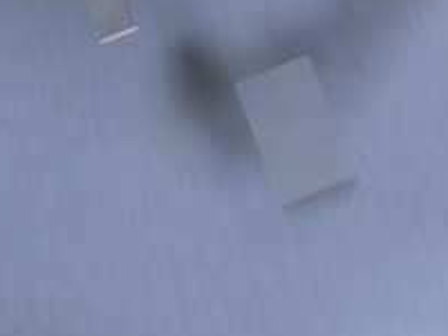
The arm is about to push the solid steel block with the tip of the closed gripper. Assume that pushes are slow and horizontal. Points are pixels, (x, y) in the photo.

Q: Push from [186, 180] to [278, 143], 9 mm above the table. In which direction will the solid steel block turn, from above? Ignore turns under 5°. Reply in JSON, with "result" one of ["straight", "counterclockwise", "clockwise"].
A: {"result": "straight"}
